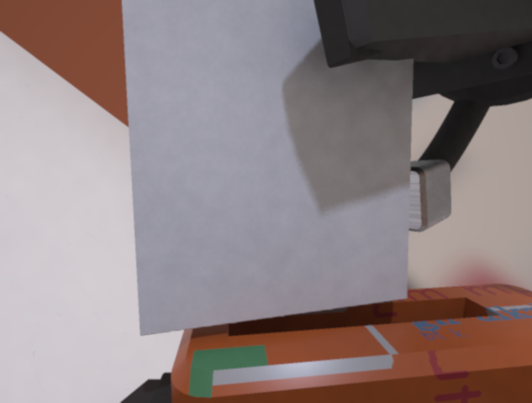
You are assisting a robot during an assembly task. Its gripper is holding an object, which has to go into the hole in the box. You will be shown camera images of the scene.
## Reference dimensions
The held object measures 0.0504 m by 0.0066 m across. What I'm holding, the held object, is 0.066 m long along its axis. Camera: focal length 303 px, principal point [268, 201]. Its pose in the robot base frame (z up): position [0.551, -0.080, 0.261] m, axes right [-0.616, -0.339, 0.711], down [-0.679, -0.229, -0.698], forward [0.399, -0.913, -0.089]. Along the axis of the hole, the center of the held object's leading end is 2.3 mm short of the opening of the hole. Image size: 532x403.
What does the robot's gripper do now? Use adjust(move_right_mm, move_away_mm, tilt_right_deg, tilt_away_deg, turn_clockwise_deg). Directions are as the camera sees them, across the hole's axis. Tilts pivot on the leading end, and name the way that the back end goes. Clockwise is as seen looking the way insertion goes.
adjust(15.0, 4.4, 0, 0, 8)
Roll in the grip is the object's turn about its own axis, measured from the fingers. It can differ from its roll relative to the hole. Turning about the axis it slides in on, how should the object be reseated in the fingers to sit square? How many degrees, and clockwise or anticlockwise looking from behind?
23 degrees anticlockwise
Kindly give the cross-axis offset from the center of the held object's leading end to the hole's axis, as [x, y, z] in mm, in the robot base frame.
[-8.7, -6.7, 11.2]
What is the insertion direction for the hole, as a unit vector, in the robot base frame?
[-0.65, -0.31, -0.69]
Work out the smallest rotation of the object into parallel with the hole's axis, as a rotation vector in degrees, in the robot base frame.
[0, 0, 0]
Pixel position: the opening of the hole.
[361, 314]
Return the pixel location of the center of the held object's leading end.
[283, 308]
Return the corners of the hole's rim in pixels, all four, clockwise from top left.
[228, 313], [465, 297], [500, 315], [227, 336]
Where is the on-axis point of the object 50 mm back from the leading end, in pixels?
[280, 36]
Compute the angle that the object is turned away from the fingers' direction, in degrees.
71°
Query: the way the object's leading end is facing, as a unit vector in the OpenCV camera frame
[0.01, 1.00, 0.09]
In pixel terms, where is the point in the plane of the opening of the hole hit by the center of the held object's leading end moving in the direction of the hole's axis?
[283, 319]
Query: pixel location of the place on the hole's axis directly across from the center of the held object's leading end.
[361, 303]
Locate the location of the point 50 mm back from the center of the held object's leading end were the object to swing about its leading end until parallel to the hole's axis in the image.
[280, 36]
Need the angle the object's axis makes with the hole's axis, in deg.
0°
